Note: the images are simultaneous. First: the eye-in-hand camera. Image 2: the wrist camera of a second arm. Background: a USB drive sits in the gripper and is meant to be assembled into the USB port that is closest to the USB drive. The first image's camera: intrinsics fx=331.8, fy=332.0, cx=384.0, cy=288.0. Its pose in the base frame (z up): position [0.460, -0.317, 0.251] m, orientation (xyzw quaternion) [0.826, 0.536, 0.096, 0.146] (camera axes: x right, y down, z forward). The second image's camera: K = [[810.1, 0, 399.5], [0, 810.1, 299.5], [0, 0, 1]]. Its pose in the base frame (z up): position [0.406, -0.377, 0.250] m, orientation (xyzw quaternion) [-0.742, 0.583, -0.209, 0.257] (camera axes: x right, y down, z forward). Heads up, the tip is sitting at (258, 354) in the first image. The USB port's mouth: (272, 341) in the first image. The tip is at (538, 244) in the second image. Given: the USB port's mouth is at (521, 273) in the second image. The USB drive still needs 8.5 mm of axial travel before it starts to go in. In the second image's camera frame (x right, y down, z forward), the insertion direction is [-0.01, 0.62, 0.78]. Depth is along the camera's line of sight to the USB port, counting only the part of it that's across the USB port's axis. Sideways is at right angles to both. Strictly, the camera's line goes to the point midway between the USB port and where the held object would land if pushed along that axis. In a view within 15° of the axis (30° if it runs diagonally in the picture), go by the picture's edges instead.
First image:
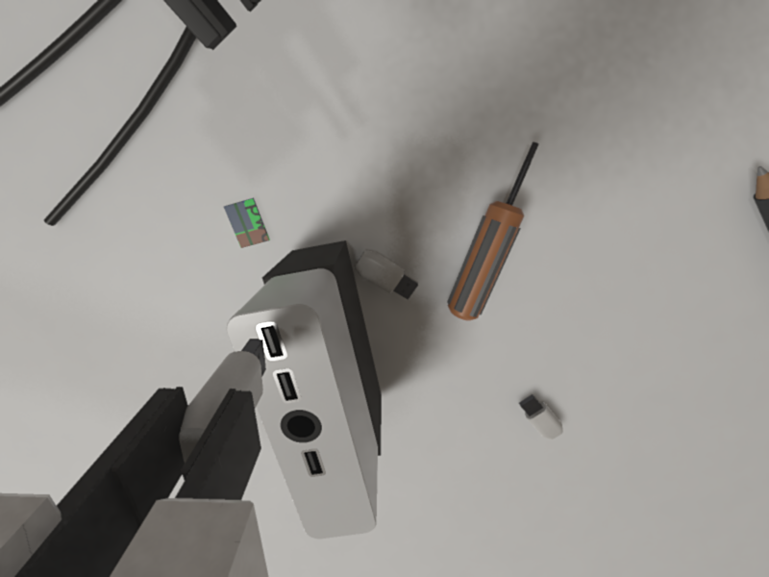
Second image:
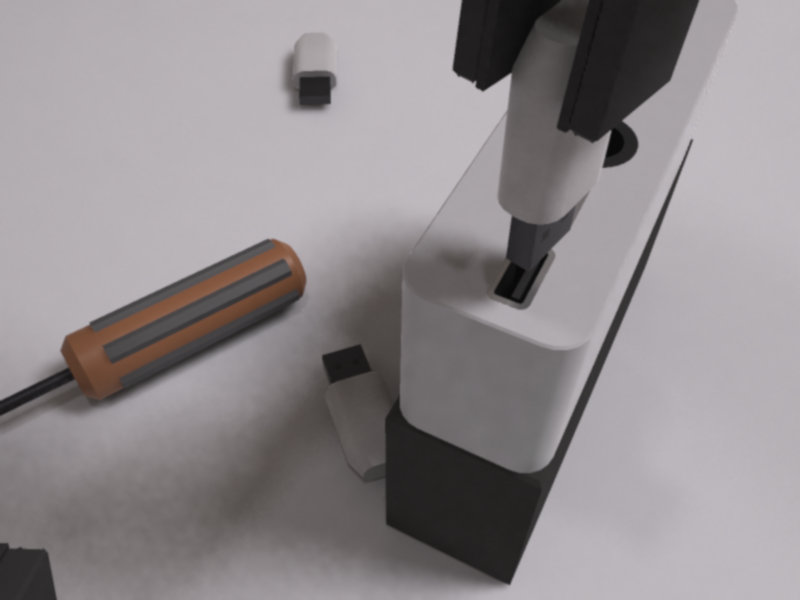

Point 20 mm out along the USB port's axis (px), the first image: (250, 374)
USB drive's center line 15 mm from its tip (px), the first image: (241, 382)
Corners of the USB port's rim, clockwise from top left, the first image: (259, 327), (273, 324), (284, 355), (270, 358)
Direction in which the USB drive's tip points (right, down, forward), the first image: [-0.03, -0.35, 0.94]
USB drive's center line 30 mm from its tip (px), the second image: (567, 83)
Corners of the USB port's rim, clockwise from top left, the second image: (521, 243), (549, 253), (522, 305), (492, 293)
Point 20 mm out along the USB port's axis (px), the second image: (538, 185)
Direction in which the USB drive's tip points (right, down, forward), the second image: [0.01, 0.64, 0.77]
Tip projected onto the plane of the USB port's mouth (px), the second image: (531, 278)
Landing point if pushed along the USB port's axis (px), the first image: (266, 341)

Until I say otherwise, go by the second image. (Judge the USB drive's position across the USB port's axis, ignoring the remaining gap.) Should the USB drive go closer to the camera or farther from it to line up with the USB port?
Farther

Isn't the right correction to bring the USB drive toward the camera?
No

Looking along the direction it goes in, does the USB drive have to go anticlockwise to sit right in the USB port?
Yes

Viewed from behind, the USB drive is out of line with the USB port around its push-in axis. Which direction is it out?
Clockwise

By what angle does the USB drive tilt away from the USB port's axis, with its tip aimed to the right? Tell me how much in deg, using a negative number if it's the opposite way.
1

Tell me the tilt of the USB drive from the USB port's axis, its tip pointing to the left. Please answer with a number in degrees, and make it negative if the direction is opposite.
-1

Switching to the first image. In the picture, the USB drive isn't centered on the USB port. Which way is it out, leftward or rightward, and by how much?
Leftward, 1.6 mm

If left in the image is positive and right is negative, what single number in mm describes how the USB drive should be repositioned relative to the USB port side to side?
-1.6 mm
